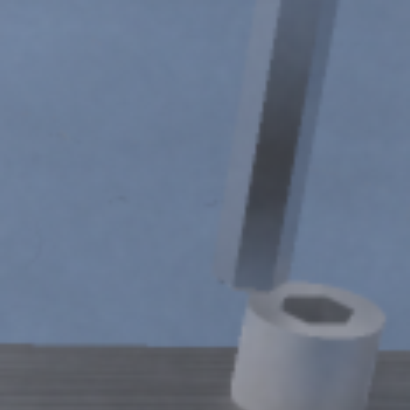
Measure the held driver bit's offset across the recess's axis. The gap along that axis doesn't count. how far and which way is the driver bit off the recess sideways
7 mm left
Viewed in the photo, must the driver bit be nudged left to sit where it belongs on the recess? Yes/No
No
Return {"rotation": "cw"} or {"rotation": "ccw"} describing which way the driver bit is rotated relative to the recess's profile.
{"rotation": "cw"}
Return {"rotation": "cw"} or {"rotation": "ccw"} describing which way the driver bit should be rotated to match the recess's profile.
{"rotation": "ccw"}
